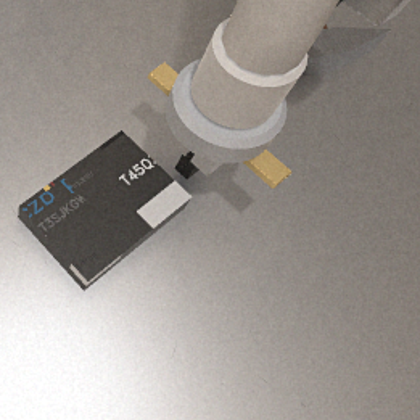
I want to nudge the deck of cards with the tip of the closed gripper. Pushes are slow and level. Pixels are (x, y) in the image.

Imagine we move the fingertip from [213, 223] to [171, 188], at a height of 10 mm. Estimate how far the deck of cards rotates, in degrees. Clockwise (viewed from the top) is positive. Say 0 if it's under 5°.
-18
